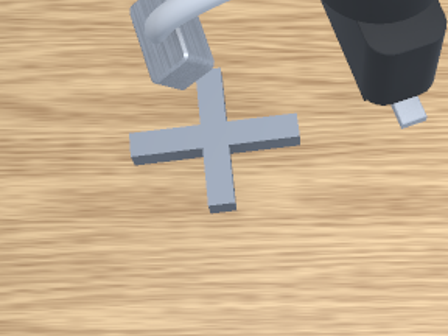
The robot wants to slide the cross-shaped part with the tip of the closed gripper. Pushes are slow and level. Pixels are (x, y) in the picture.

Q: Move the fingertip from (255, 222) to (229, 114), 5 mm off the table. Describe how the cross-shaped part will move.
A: It slides, and turns counterclockwise by about 25° (seen from above).
